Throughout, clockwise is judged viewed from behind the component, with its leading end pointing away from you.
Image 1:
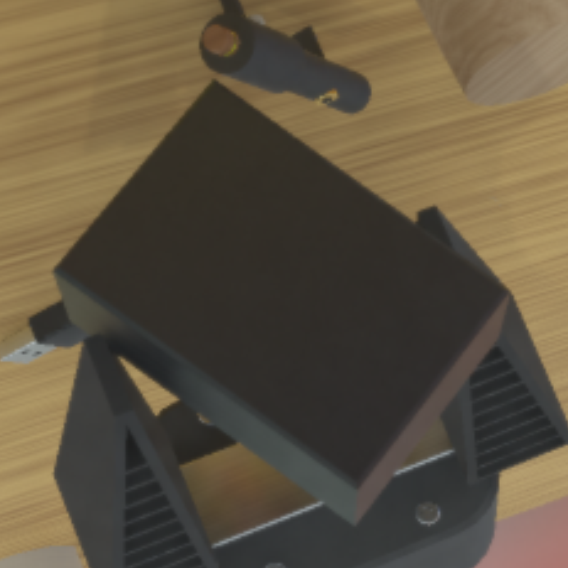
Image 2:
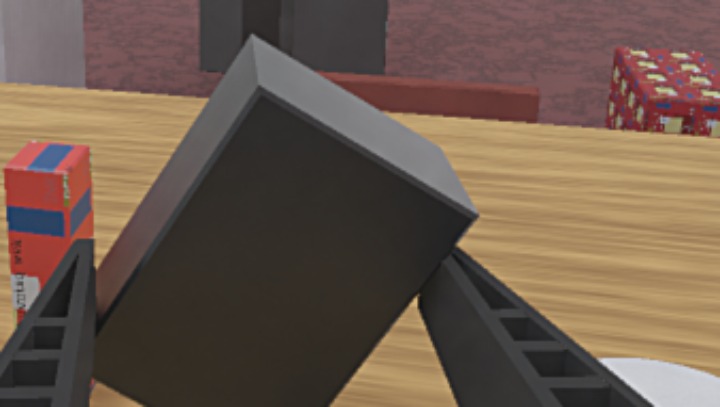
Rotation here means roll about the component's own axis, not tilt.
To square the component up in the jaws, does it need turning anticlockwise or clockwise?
anticlockwise
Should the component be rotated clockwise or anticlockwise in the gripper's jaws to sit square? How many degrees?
32 deg anticlockwise
